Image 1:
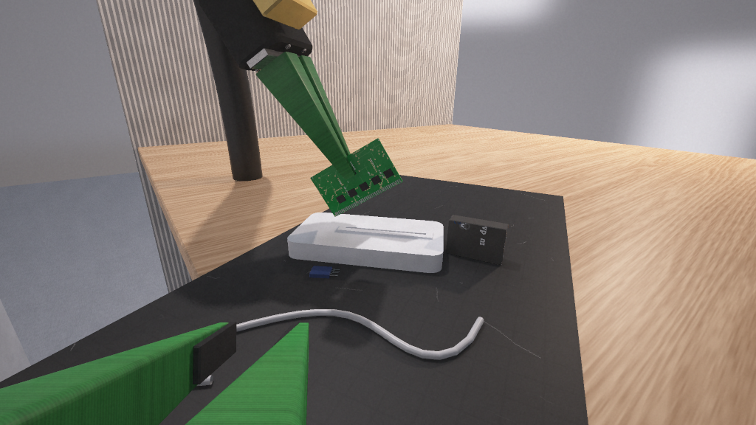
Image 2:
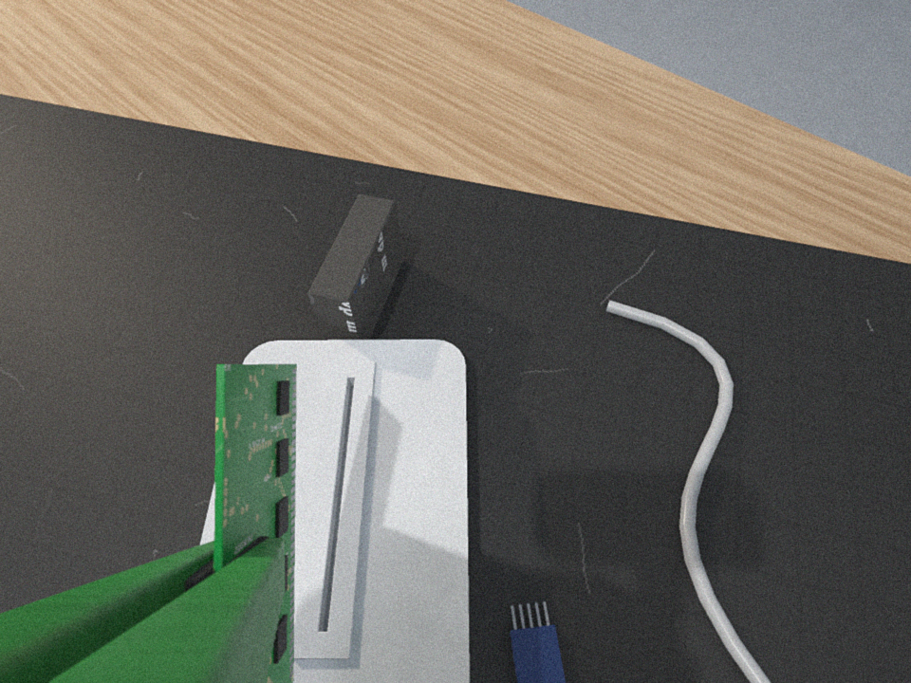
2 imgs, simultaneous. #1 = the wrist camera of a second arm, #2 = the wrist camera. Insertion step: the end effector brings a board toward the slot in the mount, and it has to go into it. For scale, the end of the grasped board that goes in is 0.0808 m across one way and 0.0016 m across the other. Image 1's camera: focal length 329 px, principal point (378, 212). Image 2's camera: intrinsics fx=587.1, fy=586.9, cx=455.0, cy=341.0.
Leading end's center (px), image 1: (367, 199)
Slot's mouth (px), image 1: (384, 230)
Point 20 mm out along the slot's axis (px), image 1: (385, 211)
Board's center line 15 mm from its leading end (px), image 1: (359, 187)
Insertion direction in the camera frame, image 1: [-0.01, 0.94, 0.35]
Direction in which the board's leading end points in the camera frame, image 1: [0.50, 0.84, 0.22]
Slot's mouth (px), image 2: (338, 488)
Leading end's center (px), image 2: (292, 520)
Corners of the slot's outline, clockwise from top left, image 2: (347, 379), (354, 379), (327, 627), (318, 627)
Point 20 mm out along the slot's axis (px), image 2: (326, 465)
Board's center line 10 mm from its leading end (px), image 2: (280, 531)
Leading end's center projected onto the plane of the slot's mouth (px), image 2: (316, 549)
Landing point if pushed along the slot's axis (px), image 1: (367, 227)
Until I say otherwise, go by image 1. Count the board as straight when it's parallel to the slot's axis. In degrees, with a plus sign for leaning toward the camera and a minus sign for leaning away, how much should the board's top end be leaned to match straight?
+6°
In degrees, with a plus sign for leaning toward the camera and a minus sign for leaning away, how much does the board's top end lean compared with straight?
-6°
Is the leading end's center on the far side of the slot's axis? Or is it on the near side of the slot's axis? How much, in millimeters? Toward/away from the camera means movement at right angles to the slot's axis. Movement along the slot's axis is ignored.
8.0 mm to the far side
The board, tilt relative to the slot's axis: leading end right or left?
Right
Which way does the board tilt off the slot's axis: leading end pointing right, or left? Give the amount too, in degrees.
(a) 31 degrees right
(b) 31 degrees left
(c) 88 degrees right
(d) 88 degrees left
a
